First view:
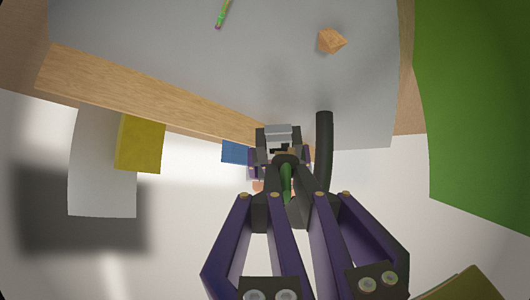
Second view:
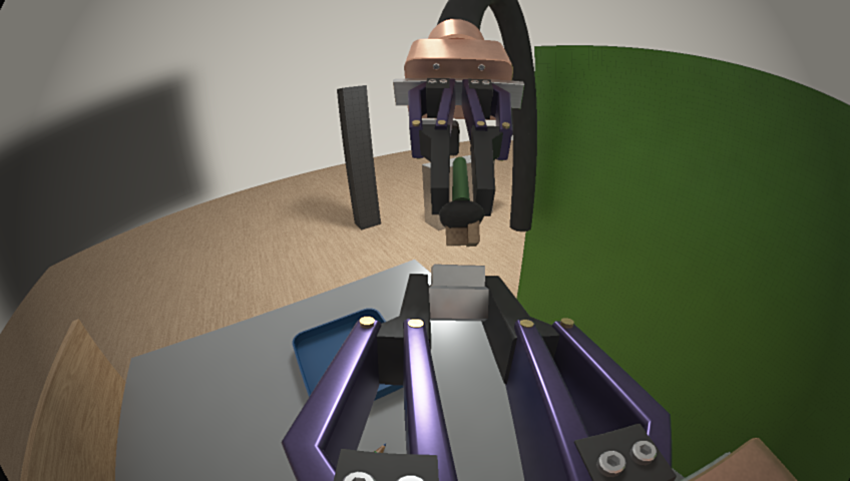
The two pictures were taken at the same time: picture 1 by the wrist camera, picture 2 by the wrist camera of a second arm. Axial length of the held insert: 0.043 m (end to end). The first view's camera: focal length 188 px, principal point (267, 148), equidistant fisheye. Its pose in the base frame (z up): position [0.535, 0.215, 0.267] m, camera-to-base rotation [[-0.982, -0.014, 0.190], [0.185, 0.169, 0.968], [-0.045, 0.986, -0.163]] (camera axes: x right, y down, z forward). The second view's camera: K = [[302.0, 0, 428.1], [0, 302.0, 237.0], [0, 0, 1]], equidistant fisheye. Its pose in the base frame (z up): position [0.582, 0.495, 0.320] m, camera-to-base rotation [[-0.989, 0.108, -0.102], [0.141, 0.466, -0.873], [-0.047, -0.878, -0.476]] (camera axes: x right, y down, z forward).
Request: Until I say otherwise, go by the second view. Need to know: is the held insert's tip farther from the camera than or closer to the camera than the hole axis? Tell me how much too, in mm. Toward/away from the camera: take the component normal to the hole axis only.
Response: farther, 7.5 mm
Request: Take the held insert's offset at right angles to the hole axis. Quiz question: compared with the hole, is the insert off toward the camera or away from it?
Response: Away from it
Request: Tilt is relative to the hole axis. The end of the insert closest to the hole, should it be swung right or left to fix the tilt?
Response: It should be swung left.
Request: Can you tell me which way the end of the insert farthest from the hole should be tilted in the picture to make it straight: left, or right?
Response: Right
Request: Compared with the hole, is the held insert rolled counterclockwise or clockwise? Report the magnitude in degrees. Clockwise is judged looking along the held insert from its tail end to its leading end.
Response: clockwise, 6°
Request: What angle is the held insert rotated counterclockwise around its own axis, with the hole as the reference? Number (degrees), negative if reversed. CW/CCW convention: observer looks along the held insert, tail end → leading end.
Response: -6
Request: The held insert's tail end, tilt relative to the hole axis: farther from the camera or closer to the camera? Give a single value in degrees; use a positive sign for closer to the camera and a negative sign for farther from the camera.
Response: 0
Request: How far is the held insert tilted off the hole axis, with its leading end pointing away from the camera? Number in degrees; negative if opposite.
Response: 0
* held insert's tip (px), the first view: (284, 153)
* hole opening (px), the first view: (279, 150)
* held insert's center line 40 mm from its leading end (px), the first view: (285, 194)
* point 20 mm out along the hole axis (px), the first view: (280, 167)
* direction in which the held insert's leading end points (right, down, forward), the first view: [0.03, -0.69, 0.72]
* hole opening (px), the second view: (456, 266)
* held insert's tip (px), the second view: (462, 245)
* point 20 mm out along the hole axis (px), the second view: (457, 223)
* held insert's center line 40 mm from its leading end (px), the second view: (459, 168)
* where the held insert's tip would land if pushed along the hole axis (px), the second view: (461, 267)
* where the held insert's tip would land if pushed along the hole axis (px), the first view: (283, 144)
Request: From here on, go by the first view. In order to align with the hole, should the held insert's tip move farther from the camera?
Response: yes
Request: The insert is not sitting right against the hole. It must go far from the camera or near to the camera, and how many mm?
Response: Far from the camera, by 7.0 mm.
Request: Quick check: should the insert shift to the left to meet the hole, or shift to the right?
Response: It should shift to the left.
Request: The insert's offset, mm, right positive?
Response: 3.9 mm
